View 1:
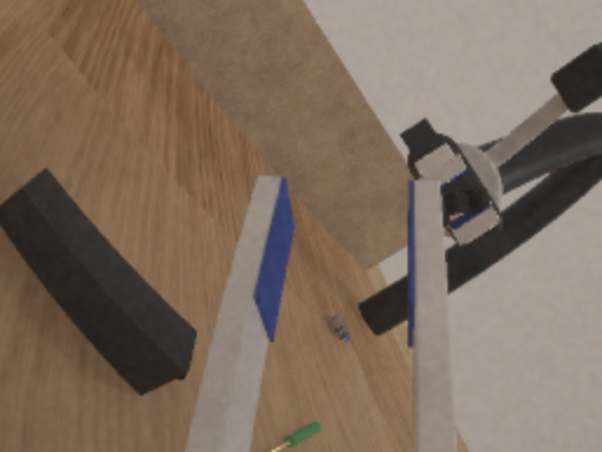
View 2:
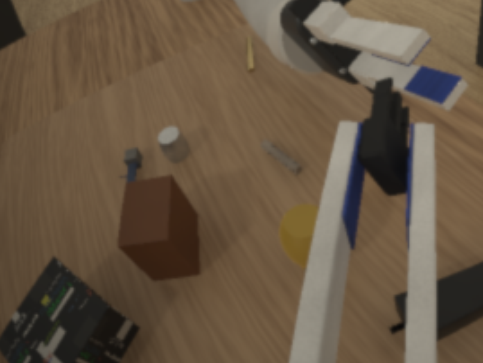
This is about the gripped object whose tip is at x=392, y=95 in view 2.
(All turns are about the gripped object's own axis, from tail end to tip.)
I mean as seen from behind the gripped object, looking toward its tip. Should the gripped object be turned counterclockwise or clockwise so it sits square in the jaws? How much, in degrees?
clockwise, 22 degrees
